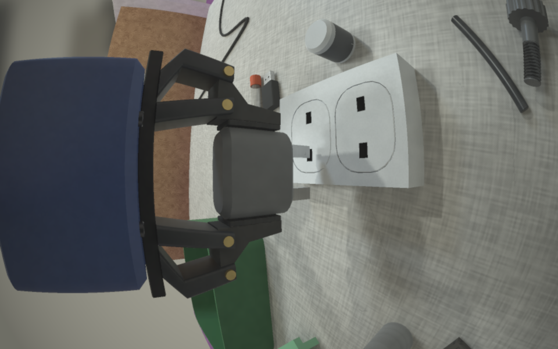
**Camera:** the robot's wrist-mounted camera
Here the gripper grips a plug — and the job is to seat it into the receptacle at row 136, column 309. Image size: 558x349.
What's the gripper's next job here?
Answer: Shift the plug 20.3 mm up in the image and 7.3 mm away from the camera. Then push it straight in.
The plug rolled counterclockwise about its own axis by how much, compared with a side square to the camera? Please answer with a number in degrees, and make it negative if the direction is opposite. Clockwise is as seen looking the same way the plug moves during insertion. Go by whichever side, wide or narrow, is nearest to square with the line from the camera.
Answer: 0
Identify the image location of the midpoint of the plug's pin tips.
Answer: (308, 172)
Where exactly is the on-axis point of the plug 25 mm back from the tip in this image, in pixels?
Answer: (268, 172)
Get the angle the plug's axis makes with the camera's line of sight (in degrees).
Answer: 49
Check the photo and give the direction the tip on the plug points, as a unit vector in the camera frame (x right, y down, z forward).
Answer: [0.83, -0.01, 0.56]
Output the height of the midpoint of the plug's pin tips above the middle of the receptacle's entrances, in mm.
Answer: 5.6
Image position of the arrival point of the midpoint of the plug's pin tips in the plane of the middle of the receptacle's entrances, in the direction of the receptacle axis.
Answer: (315, 172)
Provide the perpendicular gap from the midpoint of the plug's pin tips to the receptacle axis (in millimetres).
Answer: 21.5
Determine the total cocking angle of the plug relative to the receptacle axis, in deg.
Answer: 0
